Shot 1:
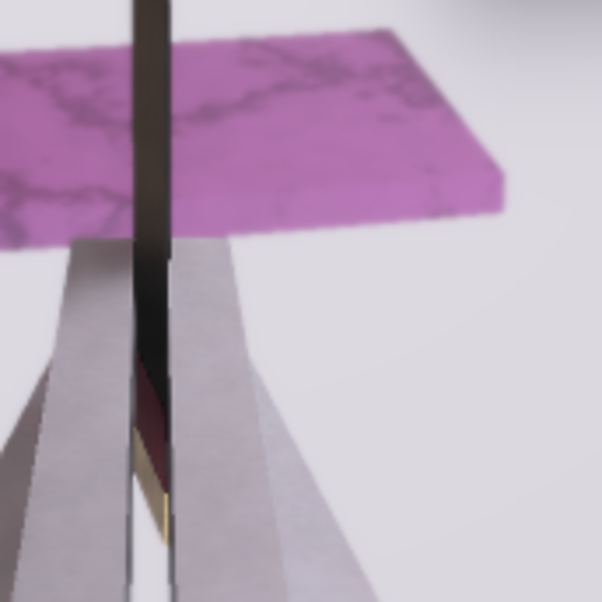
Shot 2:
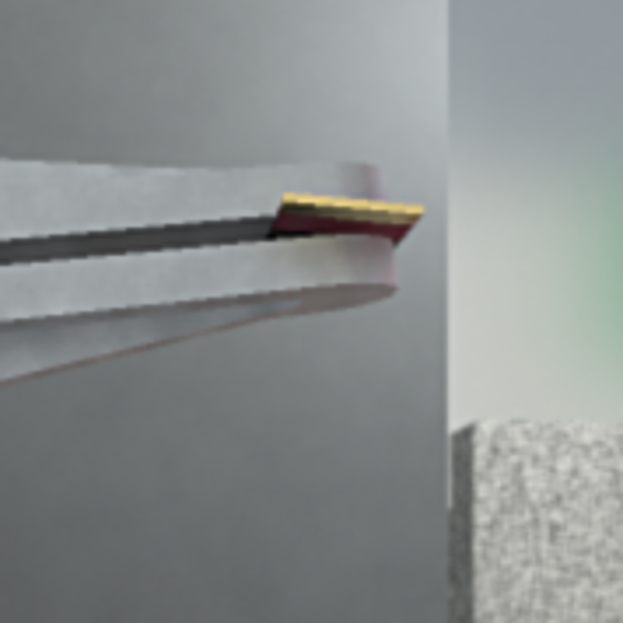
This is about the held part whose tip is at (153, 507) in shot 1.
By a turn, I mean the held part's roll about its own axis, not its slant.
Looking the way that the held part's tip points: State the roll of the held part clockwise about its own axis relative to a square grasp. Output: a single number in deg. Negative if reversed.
-11.0
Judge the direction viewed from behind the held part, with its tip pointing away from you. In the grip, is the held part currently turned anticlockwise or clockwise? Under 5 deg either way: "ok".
Anticlockwise
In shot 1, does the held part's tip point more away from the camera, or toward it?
Away
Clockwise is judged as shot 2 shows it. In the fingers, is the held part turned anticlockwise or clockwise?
Clockwise
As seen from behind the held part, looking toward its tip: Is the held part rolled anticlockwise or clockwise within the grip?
Anticlockwise
